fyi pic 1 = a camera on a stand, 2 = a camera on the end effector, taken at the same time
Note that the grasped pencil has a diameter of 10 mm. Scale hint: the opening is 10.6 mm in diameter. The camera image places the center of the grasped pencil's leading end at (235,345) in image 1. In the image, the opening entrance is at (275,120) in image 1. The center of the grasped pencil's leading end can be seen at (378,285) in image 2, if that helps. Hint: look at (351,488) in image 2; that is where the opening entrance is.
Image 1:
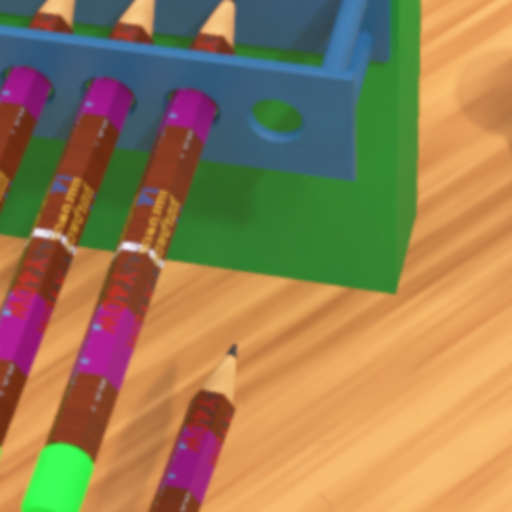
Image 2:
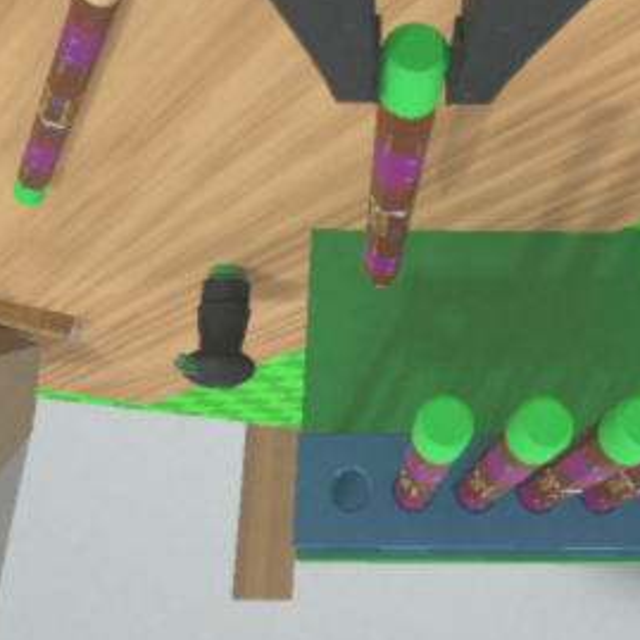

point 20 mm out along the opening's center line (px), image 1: (252,193)
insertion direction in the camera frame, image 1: [0.25, -0.78, 0.57]
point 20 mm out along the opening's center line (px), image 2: (350,480)
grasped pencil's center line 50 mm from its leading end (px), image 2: (386,233)
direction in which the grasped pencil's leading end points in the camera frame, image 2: [-0.04, 0.44, 0.90]
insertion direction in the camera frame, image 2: [-0.02, 0.51, 0.86]
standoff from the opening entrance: 17 mm
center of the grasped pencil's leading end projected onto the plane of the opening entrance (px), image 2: (377,303)
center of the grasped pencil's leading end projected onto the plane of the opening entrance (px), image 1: (252,287)

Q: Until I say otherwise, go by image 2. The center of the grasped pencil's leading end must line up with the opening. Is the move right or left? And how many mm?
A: left, 7 mm

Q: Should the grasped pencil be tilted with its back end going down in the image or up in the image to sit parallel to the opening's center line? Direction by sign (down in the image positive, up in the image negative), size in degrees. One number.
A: -4.6

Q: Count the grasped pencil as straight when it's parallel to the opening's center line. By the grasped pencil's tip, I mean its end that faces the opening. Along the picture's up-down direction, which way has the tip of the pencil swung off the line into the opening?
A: Upward

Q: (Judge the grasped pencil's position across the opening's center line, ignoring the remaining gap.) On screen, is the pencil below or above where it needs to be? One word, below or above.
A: above

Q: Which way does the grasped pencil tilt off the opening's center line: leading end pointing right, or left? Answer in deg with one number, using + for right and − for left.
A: -1.3

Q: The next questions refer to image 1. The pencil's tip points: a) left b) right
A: b
